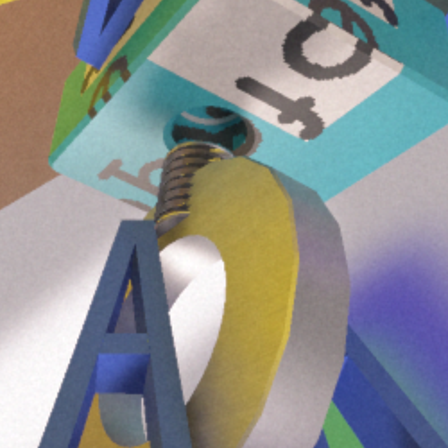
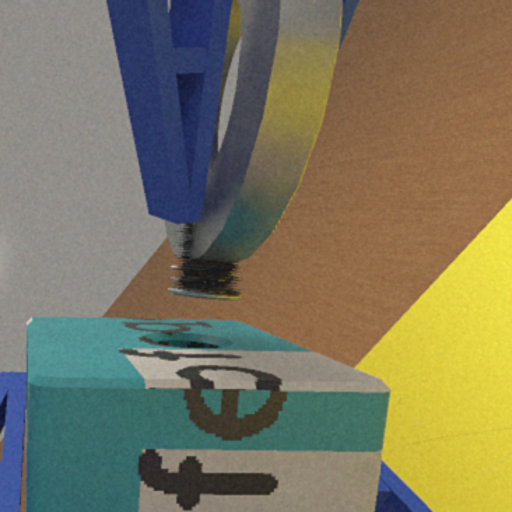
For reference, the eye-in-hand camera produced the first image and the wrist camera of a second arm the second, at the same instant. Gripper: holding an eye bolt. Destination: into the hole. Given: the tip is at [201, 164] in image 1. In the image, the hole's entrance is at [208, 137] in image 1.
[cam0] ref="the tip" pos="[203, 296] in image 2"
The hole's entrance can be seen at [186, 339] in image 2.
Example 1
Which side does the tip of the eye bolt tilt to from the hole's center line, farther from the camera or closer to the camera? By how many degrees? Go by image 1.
Farther, 1°

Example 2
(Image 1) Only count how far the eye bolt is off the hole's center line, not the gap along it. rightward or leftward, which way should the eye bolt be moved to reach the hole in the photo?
rightward

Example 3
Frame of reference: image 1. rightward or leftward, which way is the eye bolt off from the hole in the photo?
leftward

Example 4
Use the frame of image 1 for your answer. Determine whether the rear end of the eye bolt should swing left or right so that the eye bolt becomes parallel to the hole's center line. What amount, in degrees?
Right, 3°

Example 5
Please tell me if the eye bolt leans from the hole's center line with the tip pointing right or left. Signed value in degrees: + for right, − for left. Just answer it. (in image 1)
3

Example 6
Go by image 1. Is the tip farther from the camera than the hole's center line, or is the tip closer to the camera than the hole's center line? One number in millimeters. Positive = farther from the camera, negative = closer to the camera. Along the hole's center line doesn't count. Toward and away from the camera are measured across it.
-1.8

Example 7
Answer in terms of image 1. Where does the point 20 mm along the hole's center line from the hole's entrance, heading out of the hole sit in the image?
[202, 261]

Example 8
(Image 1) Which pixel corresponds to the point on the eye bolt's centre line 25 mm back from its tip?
[180, 337]

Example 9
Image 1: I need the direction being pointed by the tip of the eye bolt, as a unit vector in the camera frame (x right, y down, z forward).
[0.21, -0.77, 0.61]

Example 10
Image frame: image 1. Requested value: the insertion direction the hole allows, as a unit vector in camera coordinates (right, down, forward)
[0.16, -0.78, 0.60]

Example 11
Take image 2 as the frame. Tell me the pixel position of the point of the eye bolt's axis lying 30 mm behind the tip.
[231, 64]

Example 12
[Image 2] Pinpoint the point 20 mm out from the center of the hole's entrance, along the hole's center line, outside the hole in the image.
[196, 194]

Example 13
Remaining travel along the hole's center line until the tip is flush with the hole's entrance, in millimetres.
6.3 mm

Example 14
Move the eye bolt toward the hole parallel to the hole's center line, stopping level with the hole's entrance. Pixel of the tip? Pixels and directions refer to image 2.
[200, 341]

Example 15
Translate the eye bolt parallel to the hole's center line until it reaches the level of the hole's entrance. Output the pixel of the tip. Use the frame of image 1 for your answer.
[203, 128]
